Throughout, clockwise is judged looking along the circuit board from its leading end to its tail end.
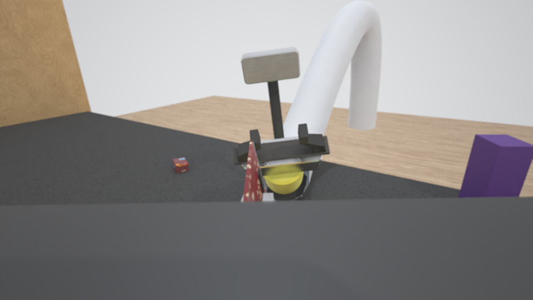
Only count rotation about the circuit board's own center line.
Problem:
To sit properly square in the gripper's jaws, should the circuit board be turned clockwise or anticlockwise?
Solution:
anticlockwise

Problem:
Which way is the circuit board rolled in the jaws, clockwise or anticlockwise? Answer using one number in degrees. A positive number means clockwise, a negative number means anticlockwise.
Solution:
11
